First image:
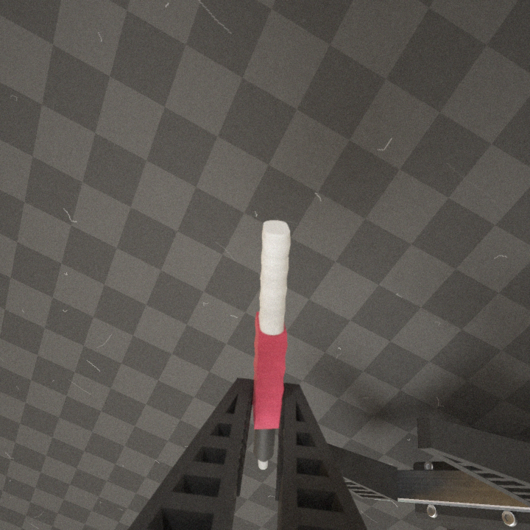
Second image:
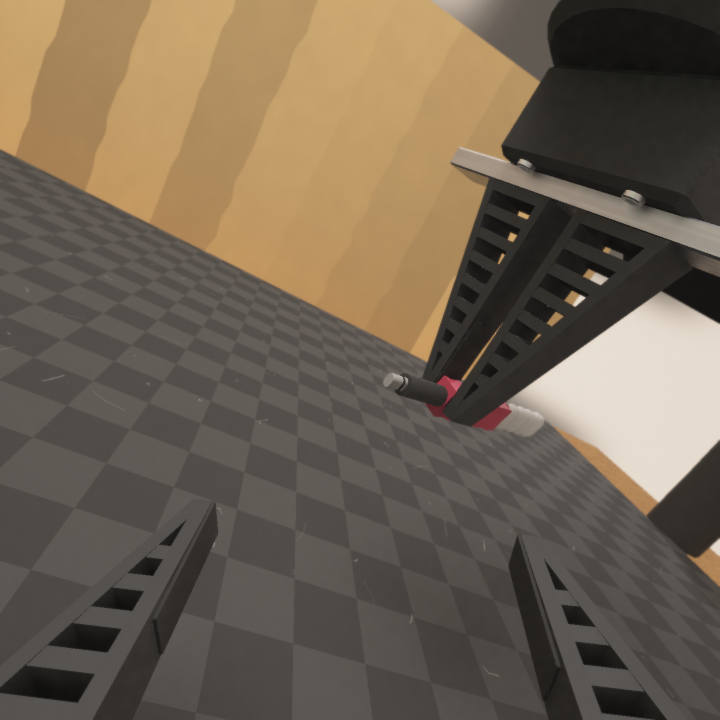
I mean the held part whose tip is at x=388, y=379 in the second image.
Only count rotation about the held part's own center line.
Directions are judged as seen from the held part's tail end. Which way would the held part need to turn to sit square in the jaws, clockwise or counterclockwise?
Clockwise
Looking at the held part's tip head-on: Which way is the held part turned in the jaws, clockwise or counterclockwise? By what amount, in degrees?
Clockwise, 9°
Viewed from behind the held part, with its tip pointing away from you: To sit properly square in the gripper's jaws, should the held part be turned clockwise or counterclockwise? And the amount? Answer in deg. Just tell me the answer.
Clockwise, 9°
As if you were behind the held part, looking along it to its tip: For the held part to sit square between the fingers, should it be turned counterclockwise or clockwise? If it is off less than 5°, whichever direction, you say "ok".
Clockwise
